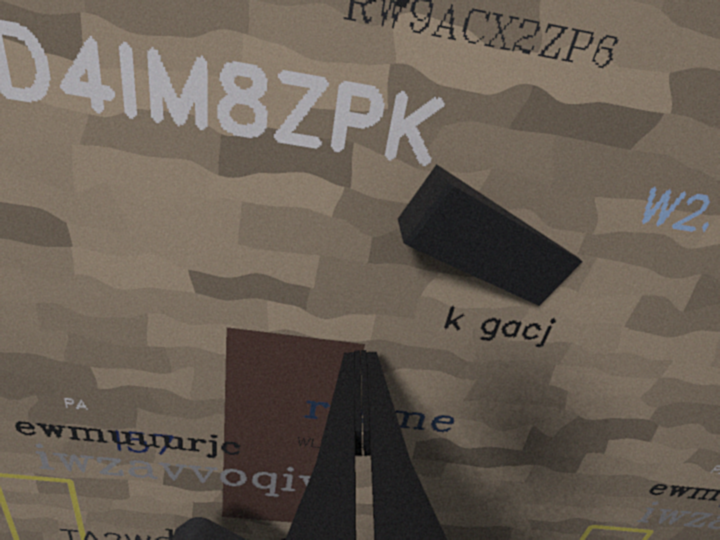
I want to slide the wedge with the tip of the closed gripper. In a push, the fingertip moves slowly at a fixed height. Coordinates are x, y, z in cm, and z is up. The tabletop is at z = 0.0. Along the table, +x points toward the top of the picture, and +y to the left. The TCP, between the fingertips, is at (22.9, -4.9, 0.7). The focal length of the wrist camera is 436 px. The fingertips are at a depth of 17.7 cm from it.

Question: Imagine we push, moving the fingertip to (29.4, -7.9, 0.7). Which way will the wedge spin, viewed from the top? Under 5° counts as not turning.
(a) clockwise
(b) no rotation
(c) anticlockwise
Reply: a
